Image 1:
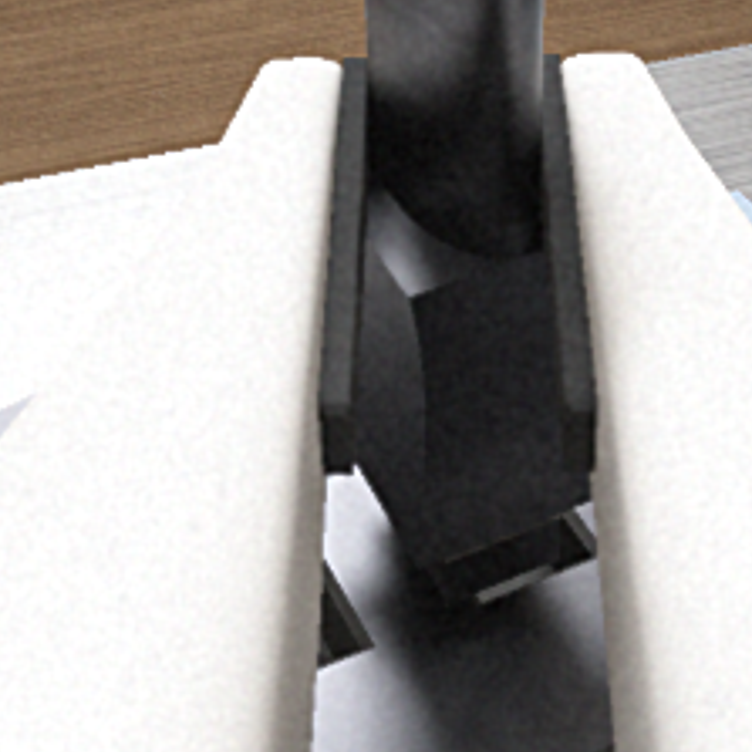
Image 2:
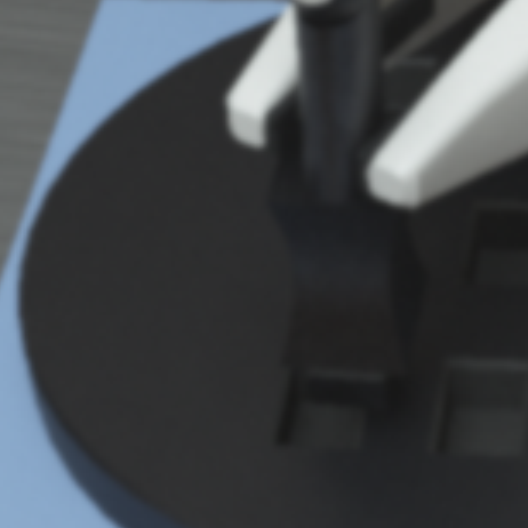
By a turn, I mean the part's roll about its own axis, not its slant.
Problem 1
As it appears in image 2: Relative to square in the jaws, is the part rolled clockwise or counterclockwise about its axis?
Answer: counterclockwise
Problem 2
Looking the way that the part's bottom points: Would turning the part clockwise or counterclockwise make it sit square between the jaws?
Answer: clockwise
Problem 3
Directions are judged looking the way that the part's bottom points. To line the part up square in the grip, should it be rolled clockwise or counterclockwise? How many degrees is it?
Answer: clockwise, 26 degrees
